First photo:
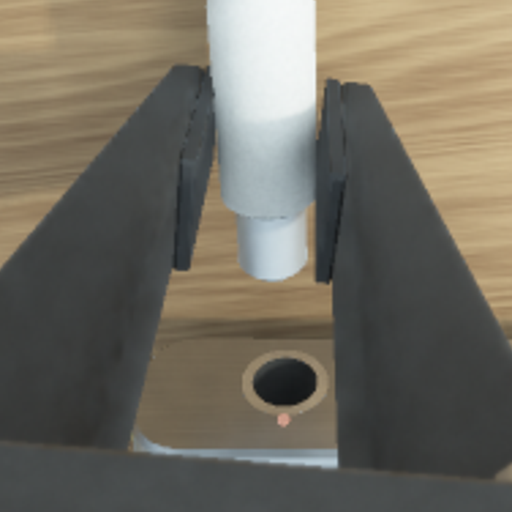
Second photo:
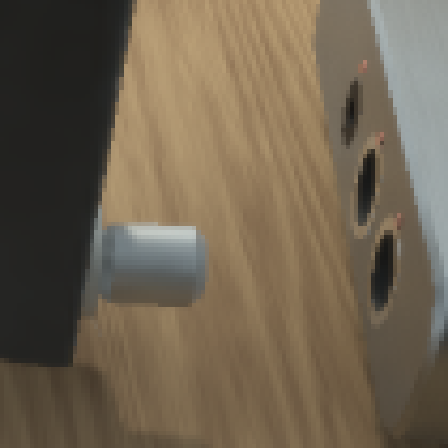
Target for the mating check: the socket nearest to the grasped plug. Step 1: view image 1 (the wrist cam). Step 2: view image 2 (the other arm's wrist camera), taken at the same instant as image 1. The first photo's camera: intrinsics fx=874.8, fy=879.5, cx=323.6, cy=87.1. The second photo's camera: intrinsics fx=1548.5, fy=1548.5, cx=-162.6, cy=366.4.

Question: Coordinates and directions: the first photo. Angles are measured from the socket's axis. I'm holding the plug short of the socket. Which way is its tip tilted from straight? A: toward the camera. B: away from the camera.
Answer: A

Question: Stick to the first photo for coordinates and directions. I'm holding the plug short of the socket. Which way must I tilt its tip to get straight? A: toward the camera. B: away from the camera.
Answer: B

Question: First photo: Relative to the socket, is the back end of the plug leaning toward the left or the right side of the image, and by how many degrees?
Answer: Toward the left side, 1.6 degrees

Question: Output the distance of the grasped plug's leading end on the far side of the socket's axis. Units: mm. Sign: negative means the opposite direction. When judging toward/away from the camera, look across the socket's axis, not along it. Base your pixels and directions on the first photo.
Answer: 1.0

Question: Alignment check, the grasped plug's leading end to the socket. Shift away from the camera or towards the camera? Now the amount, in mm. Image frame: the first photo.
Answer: 1.0 mm towards

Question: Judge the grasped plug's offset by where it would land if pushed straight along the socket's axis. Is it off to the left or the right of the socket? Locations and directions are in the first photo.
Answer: left

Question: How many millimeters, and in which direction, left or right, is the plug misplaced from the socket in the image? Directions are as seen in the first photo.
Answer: 1.6 mm, left
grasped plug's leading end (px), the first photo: (273, 266)
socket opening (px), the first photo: (285, 381)
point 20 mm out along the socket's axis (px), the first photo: (284, 288)
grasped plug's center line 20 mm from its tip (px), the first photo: (268, 156)
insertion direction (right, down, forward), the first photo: [-0.01, 0.89, 0.45]
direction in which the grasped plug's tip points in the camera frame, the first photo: [0.02, 0.91, 0.42]
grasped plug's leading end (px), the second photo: (202, 267)
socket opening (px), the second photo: (383, 271)
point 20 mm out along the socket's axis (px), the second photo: (231, 257)
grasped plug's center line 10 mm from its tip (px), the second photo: (127, 264)
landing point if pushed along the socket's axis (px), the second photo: (383, 284)
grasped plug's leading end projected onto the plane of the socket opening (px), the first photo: (275, 377)

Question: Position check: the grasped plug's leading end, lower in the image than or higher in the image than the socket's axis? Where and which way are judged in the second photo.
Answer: lower

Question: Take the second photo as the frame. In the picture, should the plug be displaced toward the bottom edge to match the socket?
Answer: No

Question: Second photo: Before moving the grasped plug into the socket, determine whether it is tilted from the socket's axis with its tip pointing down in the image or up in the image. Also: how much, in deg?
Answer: 2.6° up

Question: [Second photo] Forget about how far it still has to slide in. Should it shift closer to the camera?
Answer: No
